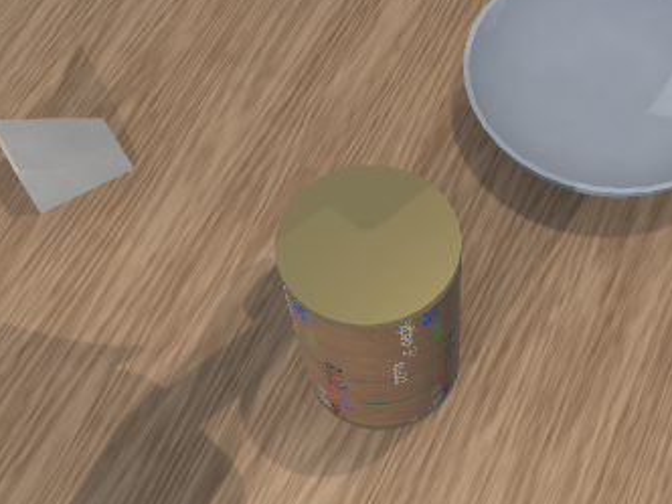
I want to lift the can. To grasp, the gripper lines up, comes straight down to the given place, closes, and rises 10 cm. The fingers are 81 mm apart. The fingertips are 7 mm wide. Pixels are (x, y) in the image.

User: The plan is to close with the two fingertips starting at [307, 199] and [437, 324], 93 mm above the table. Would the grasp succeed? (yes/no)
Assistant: yes
